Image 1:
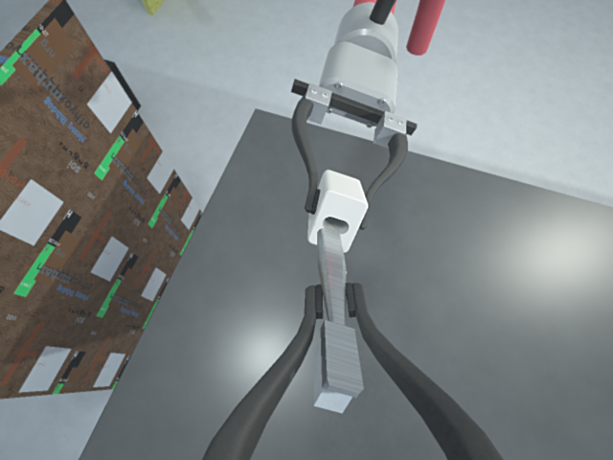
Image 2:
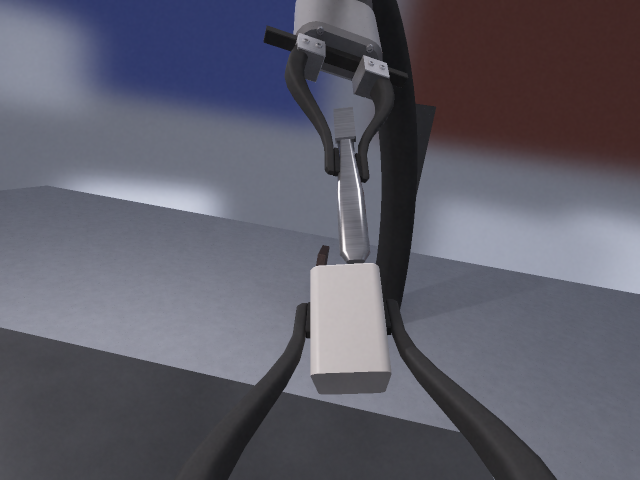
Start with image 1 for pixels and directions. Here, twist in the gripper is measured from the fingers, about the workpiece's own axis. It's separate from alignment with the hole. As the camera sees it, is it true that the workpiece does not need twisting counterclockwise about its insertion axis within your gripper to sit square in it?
No

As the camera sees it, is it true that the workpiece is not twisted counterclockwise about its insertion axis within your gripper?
Yes

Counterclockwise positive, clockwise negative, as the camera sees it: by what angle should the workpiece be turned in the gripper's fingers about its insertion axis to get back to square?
25.4°

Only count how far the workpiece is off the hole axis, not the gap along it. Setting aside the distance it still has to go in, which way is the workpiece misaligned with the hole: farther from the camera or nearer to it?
Nearer

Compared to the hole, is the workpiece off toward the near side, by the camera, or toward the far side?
Toward the near side, 2 mm.

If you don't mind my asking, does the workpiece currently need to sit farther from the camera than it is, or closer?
farther

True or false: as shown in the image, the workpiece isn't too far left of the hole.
False

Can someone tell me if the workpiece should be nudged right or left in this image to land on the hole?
It should be nudged right.
